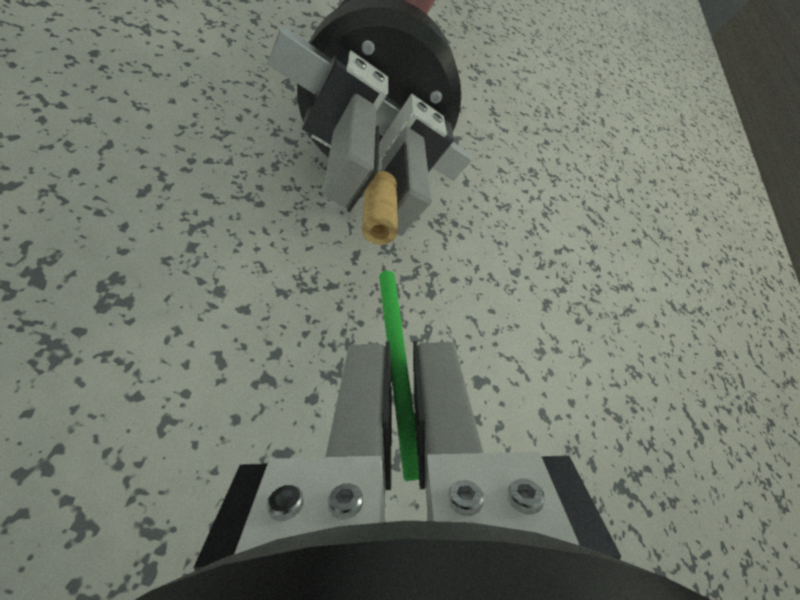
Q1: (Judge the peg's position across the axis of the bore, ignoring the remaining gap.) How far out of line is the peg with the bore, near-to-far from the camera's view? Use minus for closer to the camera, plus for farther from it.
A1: +8.0 mm

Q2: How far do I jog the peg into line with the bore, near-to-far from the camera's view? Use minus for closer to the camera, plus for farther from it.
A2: -8.0 mm

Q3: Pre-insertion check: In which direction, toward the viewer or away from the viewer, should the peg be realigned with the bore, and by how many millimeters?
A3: Toward the viewer, 8.0 mm

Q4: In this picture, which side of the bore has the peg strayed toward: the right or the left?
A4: It has strayed toward the right.

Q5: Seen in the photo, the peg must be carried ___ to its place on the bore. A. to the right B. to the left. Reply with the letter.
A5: B

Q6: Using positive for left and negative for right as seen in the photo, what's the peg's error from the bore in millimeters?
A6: -2.1 mm

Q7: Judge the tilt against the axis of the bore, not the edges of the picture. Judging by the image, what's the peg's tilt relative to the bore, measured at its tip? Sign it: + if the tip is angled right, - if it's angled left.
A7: -7°

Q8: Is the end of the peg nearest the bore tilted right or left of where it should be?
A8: left

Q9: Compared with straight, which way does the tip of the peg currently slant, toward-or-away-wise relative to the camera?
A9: Toward the camera

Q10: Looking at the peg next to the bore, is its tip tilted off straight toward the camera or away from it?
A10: Its tip is tilted off toward the camera.
